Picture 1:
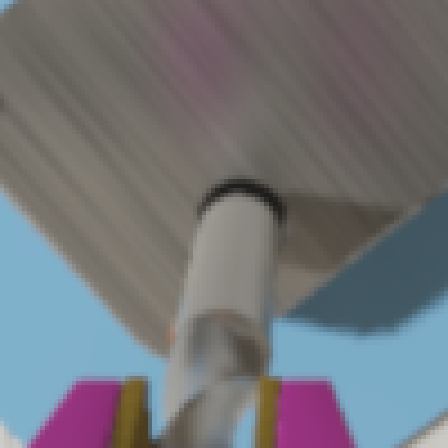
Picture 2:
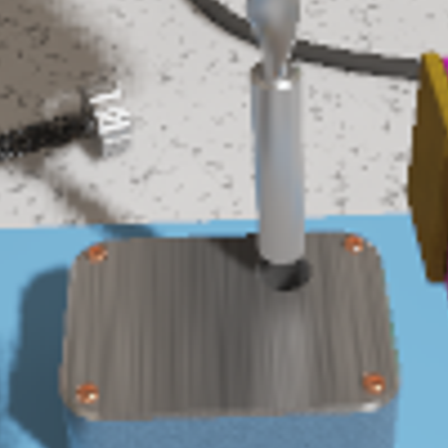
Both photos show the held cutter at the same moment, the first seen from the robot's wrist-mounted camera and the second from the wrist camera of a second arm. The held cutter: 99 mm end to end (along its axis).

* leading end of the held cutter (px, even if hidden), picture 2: (282, 250)
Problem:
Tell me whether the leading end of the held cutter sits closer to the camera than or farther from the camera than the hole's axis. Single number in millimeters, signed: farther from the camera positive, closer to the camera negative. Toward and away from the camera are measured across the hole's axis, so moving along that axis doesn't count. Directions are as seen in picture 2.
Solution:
-0.6
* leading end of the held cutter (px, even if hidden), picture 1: (239, 233)
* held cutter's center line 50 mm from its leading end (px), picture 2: (273, 44)
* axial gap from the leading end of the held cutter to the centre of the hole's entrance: 6.4 mm
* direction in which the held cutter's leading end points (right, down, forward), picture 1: [-0.03, -0.42, 0.91]
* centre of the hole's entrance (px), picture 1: (242, 224)
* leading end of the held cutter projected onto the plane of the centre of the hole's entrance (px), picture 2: (282, 272)
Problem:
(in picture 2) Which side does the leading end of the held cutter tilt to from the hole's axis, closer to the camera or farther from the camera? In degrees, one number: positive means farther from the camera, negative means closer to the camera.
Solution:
0
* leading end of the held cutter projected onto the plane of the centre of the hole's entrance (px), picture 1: (242, 218)
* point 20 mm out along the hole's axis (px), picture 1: (232, 275)
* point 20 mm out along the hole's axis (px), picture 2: (284, 197)
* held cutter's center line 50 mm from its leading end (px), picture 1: (217, 381)
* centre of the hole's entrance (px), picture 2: (284, 270)
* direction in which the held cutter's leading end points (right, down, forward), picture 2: [0.08, 0.74, 0.67]
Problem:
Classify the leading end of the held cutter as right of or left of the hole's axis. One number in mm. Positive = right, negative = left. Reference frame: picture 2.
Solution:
-0.4
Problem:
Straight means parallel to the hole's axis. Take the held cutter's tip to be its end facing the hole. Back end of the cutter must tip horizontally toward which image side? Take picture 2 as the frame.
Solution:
Right
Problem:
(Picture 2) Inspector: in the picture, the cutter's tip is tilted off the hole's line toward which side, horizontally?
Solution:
Right
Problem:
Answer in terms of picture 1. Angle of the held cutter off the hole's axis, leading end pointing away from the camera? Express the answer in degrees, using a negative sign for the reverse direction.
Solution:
2
